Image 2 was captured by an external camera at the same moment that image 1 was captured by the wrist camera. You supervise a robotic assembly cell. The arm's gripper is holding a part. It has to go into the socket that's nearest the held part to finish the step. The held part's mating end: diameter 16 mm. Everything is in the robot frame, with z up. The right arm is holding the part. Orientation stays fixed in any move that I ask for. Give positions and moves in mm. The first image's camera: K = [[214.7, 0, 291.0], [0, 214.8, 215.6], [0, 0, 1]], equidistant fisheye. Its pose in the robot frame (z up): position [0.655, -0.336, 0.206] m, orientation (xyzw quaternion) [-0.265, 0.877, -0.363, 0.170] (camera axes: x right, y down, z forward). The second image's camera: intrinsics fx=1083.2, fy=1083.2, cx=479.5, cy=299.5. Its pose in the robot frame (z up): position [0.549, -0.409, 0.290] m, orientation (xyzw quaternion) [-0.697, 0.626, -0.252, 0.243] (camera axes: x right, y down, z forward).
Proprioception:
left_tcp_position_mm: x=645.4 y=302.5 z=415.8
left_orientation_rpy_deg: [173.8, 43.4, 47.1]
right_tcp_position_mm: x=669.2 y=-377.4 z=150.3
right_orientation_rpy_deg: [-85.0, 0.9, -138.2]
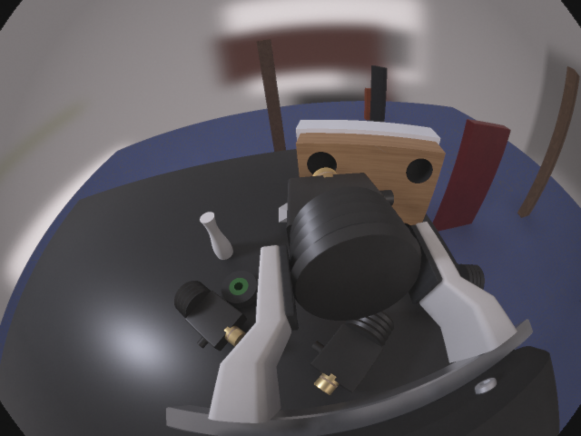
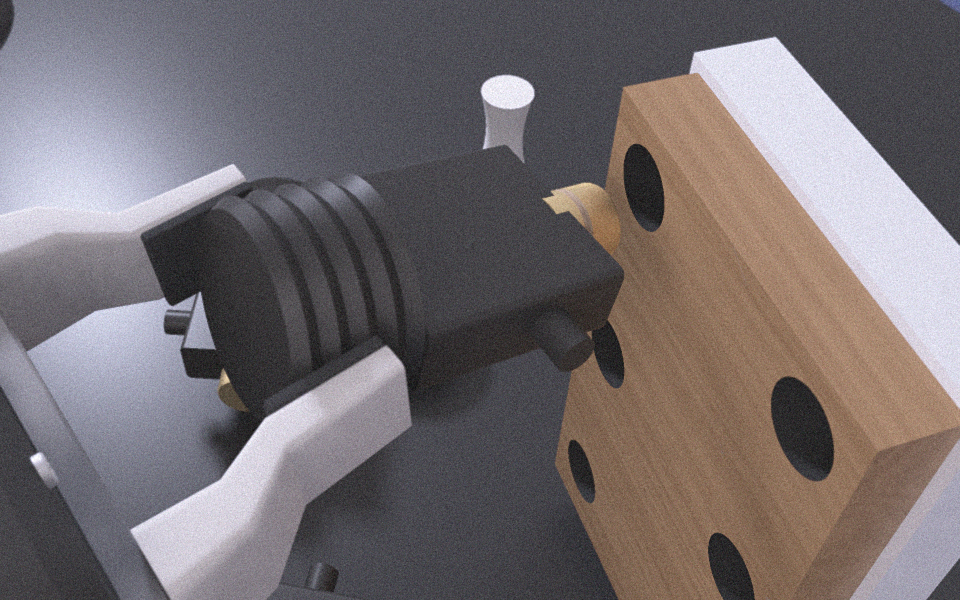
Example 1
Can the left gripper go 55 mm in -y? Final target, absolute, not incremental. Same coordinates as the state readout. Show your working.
Now at x=645.4 y=302.5 z=415.8
Move by x=0.0 y=-55.0 z=0.0
x: 645.4 + 0.0 = 645.4
y: 302.5 - 55.0 = 247.5
z: 415.8 + 0.0 = 415.8
=> x=645.4 y=247.5 z=415.8

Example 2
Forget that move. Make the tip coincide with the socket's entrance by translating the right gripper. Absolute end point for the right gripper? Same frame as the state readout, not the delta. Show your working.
Now at x=669.2 y=-377.4 z=150.3
Move by x=7.4 y=-9.2 z=3.4
x: 669.2 + 7.4 = 676.6
y: -377.4 - 9.2 = -386.6
z: 150.3 + 3.4 = 153.7
=> x=676.6 y=-386.6 z=153.7
